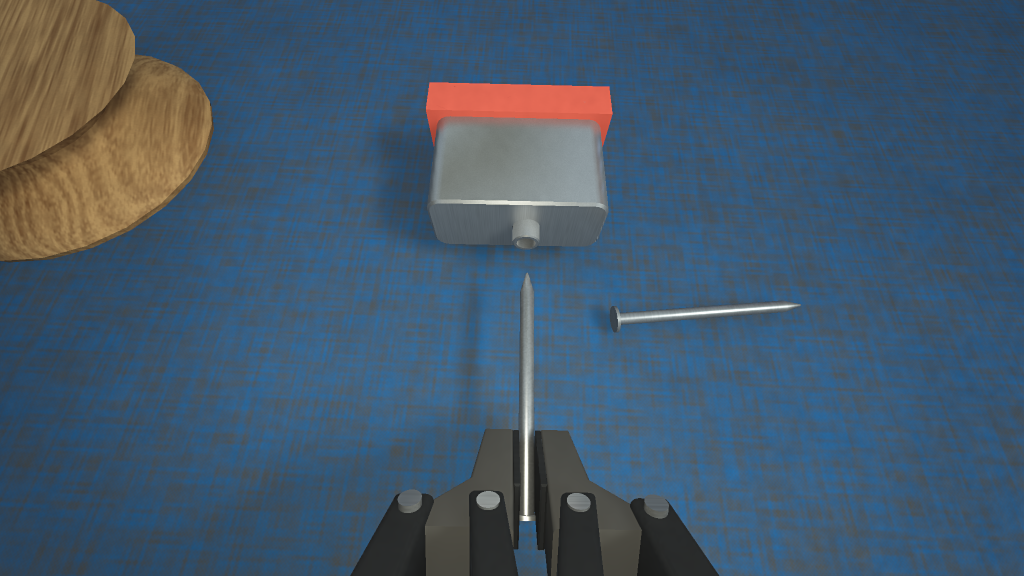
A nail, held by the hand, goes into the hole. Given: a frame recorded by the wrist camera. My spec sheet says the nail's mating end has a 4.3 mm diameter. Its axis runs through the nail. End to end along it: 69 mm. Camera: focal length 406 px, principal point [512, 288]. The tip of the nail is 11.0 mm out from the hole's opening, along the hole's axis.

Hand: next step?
It's lined up and straight, so guide it straight in.

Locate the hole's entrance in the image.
[526, 243]

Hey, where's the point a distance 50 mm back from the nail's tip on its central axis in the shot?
[526, 438]

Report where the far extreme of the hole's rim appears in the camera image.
[526, 248]

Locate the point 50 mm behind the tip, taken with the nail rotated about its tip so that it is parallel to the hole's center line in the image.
[527, 438]

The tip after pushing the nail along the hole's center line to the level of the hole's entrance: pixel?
[527, 243]

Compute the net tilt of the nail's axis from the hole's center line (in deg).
0°
